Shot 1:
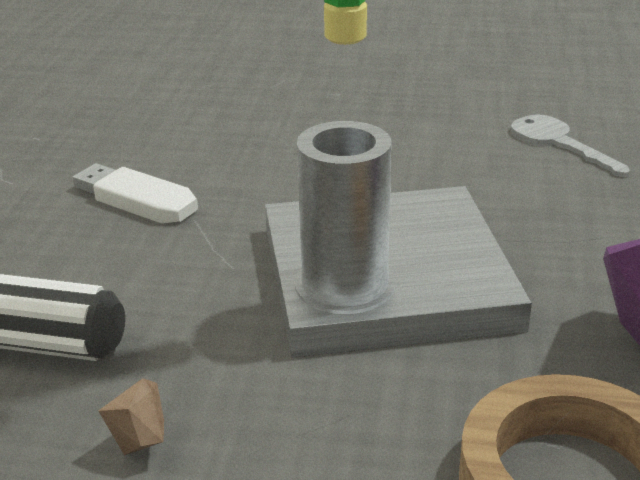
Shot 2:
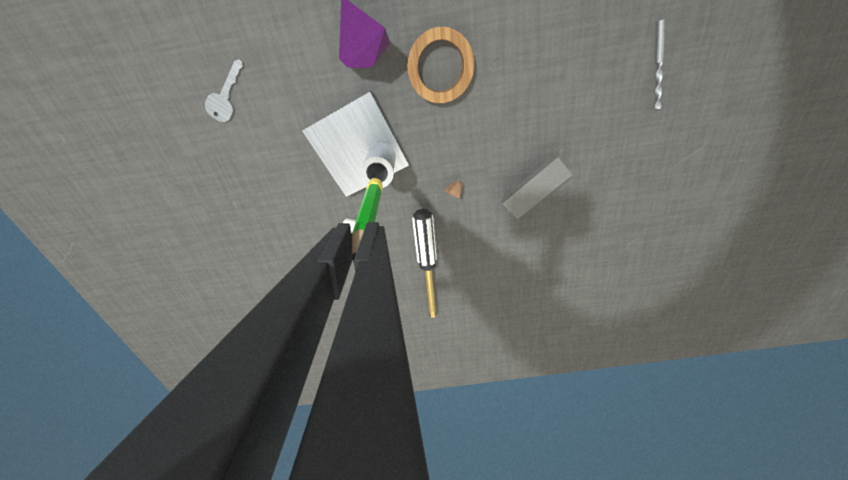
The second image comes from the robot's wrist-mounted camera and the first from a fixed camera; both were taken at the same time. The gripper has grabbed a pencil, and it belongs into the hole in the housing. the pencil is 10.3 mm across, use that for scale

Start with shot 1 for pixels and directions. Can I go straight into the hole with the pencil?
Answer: Yes. It's lined up and straight, so guide it straight in.
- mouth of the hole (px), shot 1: x=344, y=141
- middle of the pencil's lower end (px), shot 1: x=345, y=38
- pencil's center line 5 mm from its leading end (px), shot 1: x=345, y=18
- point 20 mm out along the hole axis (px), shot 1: x=343, y=69
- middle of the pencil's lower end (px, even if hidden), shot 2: x=375, y=185
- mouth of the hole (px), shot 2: x=377, y=173
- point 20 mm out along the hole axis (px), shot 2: x=374, y=182
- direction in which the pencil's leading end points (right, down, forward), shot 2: [-0.03, -0.51, 0.86]
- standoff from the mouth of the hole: 28.9 mm
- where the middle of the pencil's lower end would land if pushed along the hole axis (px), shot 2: x=379, y=171
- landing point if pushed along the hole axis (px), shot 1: x=345, y=144
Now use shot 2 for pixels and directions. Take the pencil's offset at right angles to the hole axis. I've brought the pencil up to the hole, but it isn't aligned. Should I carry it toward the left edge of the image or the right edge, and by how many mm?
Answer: The left edge, 1.2 mm
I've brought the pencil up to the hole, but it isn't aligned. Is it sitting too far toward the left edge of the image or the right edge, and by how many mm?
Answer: The right edge, 1.2 mm
